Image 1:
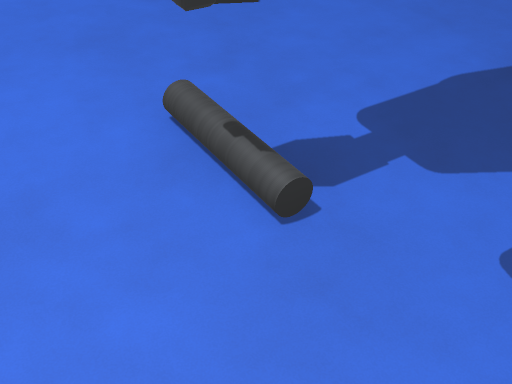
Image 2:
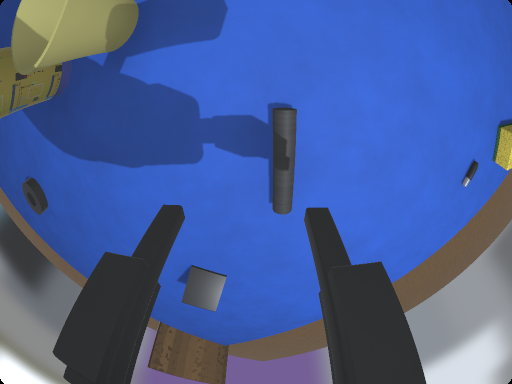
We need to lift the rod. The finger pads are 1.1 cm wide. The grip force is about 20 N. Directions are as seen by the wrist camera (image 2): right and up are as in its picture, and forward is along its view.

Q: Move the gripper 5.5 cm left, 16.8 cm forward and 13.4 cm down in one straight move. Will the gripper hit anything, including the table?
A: Yes.
